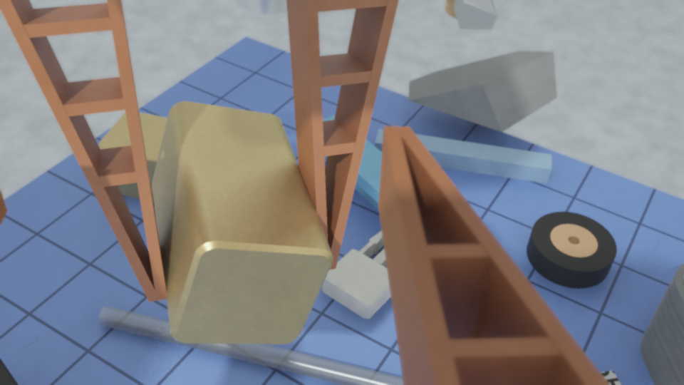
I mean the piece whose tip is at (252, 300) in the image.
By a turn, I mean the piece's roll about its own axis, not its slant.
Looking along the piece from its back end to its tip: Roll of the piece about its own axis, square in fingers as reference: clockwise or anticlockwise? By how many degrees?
Anticlockwise, 18°
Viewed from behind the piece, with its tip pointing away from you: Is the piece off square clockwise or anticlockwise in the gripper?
Anticlockwise
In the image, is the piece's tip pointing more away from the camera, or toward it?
Toward
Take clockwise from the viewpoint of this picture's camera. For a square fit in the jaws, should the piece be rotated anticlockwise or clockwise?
Anticlockwise
